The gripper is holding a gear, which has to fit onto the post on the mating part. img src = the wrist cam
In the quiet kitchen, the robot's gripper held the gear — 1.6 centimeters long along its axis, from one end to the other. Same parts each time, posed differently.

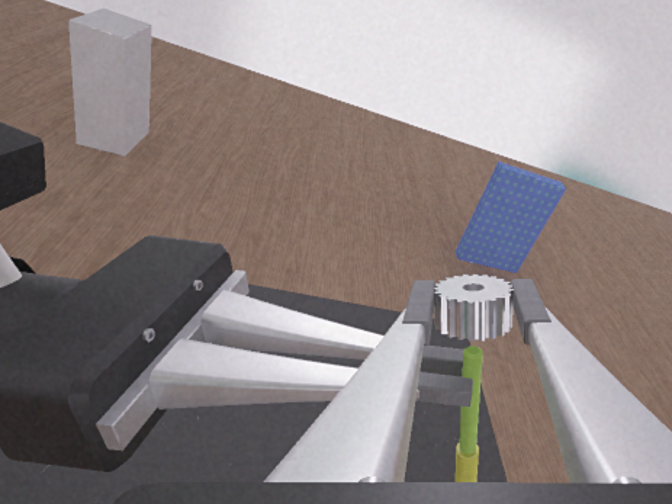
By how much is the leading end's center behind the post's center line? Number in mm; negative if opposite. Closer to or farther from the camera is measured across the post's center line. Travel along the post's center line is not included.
4
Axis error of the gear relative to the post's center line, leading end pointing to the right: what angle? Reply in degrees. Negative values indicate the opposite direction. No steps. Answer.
3

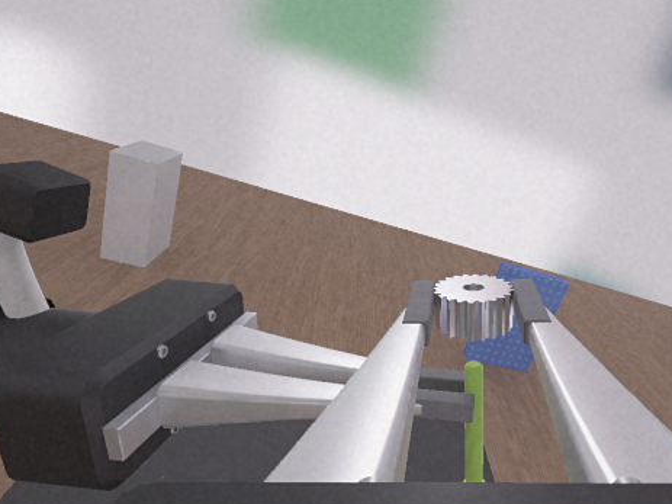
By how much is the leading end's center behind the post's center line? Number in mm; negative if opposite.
0
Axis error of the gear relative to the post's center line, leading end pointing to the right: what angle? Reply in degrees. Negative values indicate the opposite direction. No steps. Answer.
0

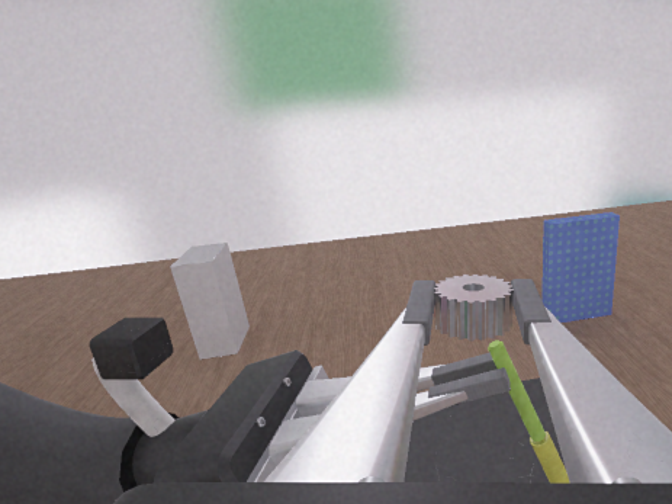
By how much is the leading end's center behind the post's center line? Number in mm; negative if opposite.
-32
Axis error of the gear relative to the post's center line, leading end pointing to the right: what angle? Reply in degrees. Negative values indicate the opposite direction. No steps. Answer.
-23

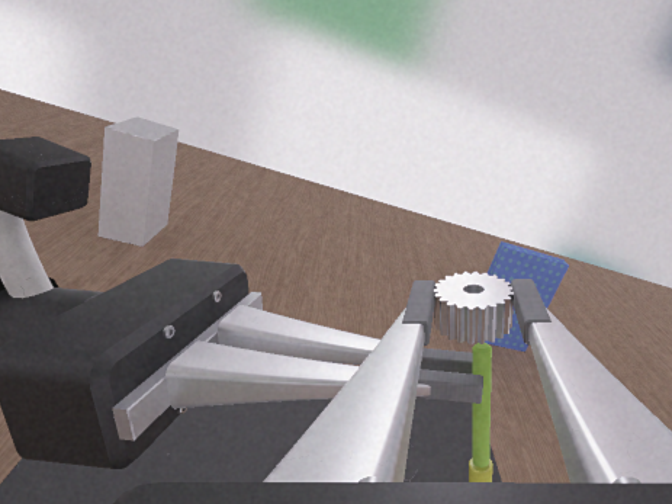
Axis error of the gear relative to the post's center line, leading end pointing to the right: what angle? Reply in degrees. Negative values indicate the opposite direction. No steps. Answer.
-1

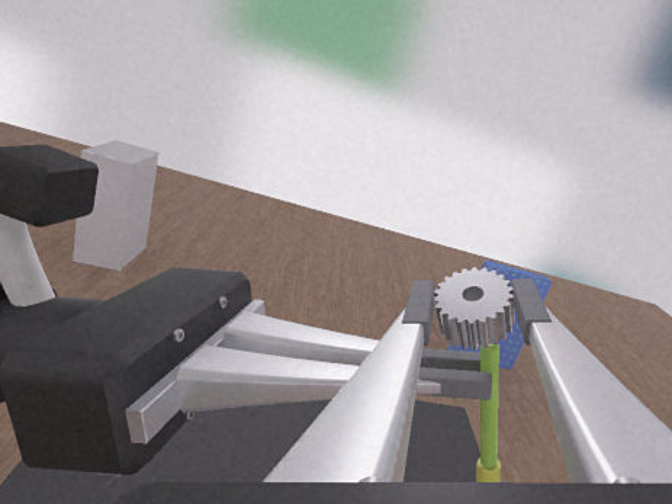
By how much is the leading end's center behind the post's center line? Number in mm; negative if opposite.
-1
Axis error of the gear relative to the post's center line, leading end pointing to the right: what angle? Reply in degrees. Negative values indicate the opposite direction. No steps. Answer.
4

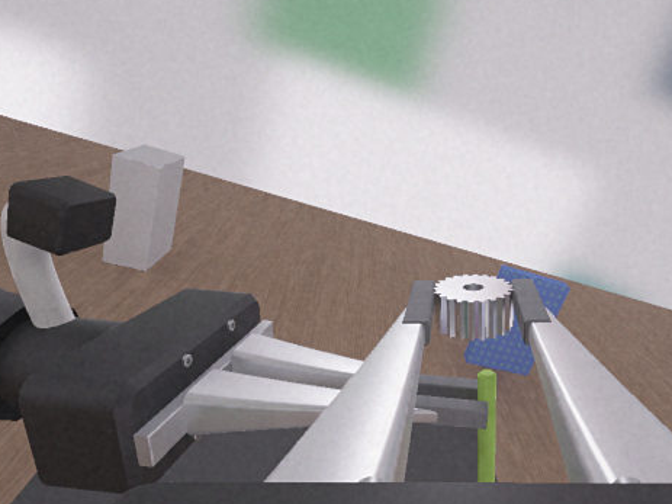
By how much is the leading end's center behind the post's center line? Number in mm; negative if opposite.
-5
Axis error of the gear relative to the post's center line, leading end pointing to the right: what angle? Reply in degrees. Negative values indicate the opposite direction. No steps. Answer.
0

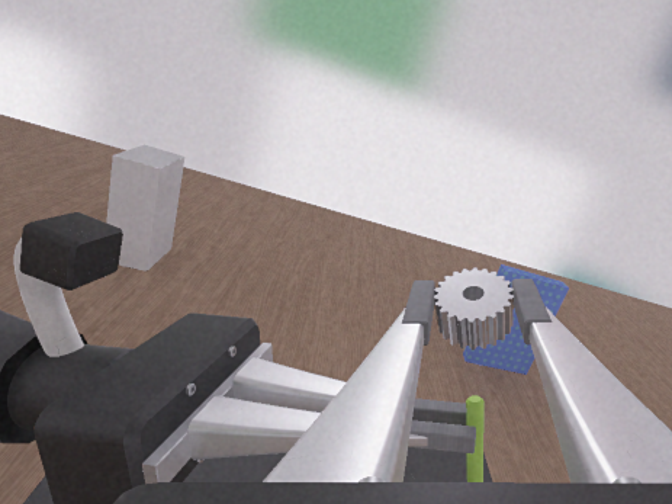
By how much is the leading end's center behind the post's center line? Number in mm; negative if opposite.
-6
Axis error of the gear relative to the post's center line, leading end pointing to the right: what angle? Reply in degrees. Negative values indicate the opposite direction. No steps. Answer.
3

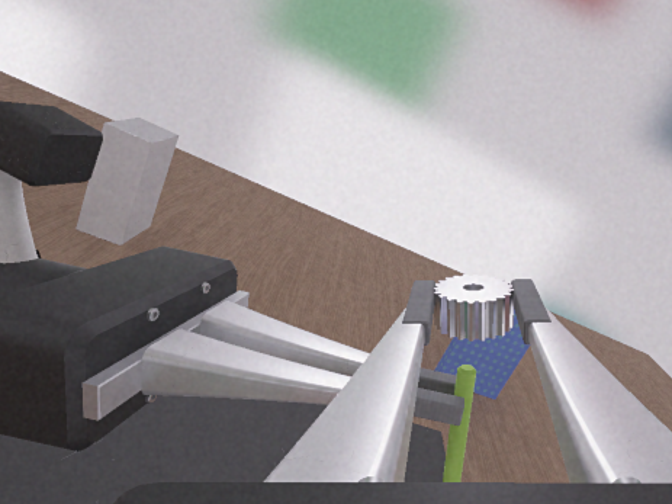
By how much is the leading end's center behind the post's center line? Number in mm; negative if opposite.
0
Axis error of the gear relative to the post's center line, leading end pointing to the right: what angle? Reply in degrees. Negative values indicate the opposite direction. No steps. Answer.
7
